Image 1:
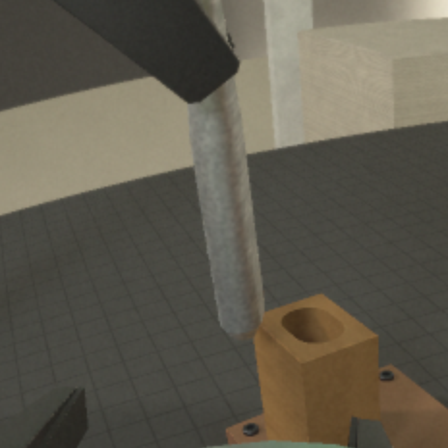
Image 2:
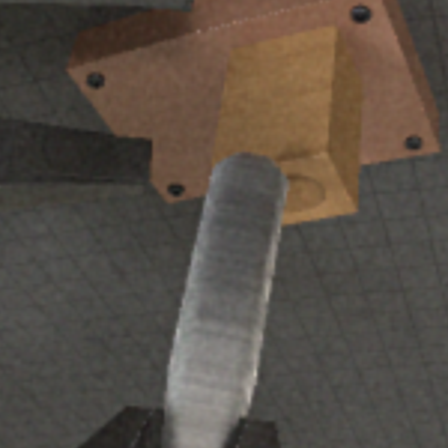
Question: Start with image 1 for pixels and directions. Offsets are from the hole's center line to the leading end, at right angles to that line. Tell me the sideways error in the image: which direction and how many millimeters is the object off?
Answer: Left, 15.7 mm
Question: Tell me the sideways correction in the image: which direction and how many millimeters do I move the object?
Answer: Right, 15.7 mm
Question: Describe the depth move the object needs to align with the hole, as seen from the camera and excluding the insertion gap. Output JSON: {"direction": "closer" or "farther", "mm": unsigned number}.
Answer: {"direction": "farther", "mm": 6.6}
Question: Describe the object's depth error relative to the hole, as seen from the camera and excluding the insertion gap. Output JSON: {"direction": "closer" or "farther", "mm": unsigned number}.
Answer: {"direction": "closer", "mm": 6.6}
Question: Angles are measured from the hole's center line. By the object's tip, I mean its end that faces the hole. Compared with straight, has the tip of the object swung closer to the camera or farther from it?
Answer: farther
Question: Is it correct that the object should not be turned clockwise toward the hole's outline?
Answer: Yes
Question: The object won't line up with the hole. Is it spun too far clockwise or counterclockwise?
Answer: It's spun 33° too far clockwise.
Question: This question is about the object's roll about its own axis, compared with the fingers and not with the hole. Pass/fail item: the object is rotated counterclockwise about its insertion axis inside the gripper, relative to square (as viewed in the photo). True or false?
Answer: False
